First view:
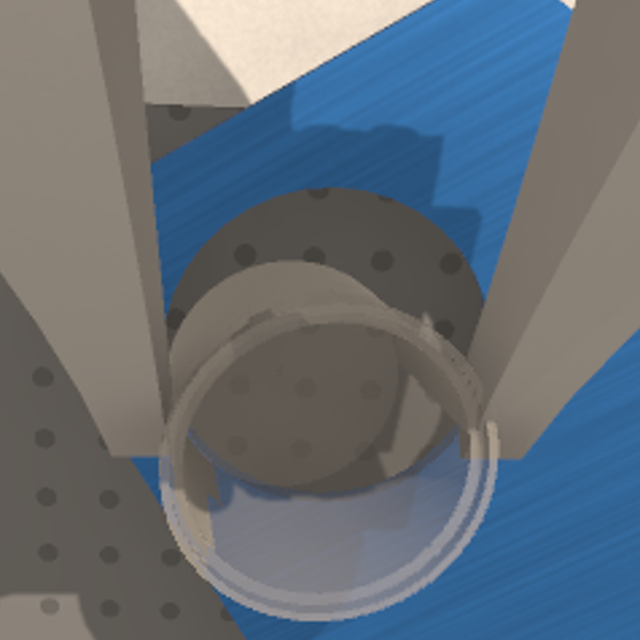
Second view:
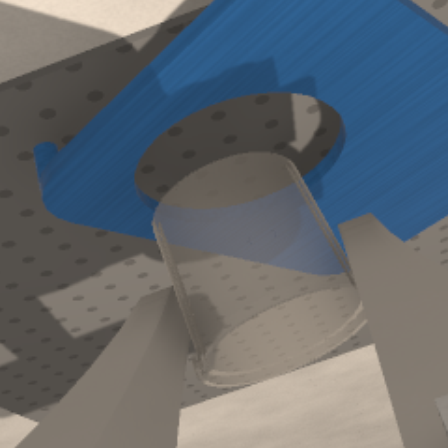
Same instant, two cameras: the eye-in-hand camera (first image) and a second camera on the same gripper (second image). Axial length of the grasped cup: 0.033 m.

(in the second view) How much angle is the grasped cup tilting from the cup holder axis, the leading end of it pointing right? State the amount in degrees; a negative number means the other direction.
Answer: -7
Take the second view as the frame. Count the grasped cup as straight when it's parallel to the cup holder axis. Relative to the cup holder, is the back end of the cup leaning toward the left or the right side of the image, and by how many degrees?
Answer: Toward the right side, 7 degrees
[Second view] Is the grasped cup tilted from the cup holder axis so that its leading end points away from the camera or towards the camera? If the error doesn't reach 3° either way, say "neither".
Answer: neither
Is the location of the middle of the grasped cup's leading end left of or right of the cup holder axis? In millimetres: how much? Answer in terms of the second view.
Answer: Left, 5.4 mm
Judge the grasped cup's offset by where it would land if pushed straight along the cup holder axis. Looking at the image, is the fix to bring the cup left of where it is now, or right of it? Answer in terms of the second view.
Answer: The fix is to bring it right.
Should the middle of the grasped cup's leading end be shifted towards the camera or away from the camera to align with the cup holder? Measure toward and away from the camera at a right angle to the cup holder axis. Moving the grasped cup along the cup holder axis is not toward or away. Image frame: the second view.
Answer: Towards
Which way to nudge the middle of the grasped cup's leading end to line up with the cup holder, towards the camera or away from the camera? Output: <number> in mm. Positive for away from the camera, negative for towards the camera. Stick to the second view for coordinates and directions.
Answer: -2.5
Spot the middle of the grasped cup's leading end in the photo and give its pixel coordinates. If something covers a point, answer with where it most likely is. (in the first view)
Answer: (286, 379)
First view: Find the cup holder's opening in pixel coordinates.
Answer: (326, 353)
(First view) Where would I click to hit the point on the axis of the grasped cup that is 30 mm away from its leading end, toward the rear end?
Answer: (327, 463)
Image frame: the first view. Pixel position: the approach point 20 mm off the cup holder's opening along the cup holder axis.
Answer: (336, 400)
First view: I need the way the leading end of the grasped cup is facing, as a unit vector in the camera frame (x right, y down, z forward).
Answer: [-0.12, -0.39, 0.91]
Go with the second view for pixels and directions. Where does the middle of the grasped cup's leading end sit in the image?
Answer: (226, 203)
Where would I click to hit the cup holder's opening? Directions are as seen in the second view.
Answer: (242, 163)
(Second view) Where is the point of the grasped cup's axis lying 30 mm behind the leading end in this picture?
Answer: (283, 327)
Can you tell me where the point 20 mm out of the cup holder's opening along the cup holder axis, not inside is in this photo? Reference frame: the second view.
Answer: (268, 246)
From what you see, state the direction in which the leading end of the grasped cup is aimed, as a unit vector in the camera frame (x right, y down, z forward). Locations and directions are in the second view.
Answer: [-0.38, -0.81, 0.45]
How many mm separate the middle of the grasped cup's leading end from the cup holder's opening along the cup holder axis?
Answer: 6.5 mm
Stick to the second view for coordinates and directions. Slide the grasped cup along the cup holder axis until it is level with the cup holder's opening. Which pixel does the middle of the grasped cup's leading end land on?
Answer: (219, 177)
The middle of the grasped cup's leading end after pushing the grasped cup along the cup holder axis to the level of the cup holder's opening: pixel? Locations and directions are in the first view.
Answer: (284, 365)
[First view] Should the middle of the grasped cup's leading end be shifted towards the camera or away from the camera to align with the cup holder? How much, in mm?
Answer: Towards, 0.8 mm
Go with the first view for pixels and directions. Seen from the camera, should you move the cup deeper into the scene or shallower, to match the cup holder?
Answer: Shallower
